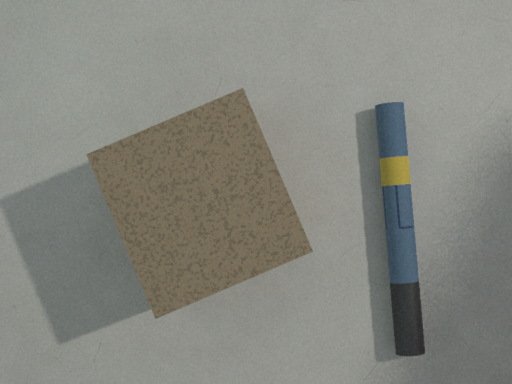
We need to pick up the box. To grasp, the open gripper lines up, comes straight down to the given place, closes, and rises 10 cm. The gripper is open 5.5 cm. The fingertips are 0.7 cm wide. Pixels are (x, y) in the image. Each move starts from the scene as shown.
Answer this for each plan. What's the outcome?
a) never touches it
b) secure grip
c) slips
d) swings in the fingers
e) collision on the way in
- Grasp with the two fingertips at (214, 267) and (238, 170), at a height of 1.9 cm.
e
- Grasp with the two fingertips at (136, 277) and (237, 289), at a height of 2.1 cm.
c
